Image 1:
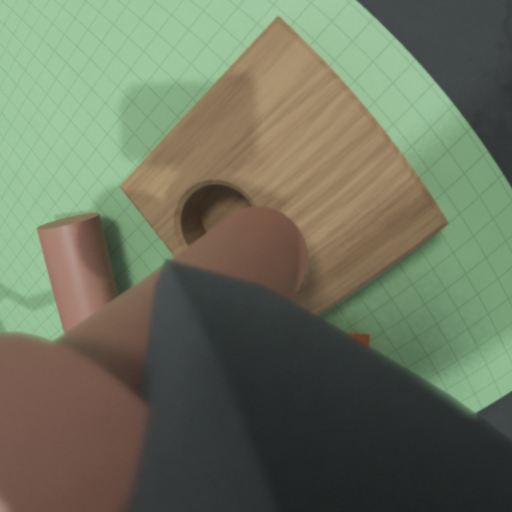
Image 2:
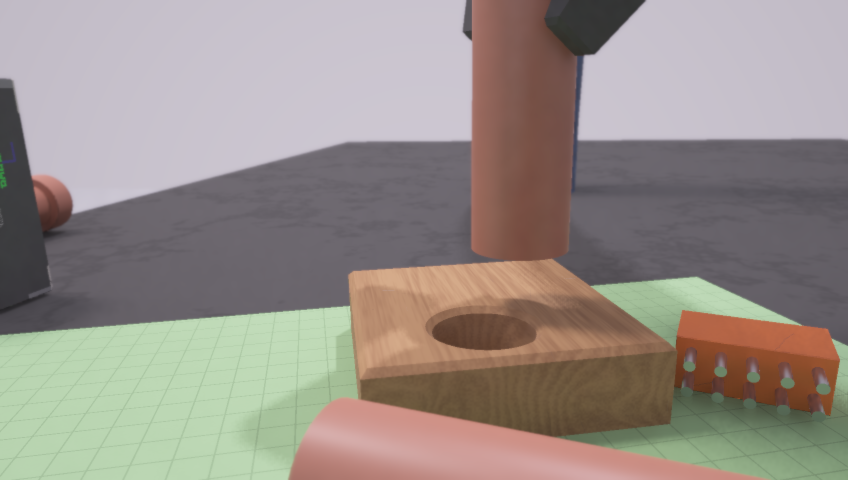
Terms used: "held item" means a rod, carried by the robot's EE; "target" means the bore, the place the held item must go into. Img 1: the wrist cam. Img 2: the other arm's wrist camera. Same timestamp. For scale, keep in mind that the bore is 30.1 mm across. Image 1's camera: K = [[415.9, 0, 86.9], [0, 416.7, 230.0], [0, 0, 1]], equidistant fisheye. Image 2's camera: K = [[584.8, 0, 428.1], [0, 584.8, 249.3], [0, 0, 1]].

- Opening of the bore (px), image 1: x=216, y=227
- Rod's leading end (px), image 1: x=259, y=255
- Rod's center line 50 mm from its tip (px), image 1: x=192, y=335
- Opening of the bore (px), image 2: x=483, y=325
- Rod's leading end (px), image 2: x=519, y=247
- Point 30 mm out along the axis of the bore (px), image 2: x=484, y=223
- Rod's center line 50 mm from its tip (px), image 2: x=523, y=78
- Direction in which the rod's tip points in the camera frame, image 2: [0.02, 0.97, 0.25]
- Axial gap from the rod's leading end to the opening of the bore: 18.6 mm
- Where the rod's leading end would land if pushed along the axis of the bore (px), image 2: x=518, y=305
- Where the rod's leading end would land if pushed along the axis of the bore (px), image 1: x=273, y=237

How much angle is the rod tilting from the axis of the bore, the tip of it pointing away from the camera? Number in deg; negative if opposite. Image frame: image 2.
0

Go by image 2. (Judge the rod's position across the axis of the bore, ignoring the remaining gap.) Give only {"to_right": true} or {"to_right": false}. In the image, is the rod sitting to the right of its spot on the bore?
{"to_right": true}

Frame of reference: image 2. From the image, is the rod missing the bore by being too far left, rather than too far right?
No

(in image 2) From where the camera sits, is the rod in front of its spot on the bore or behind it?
behind

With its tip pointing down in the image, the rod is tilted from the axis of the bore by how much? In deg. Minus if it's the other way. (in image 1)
0
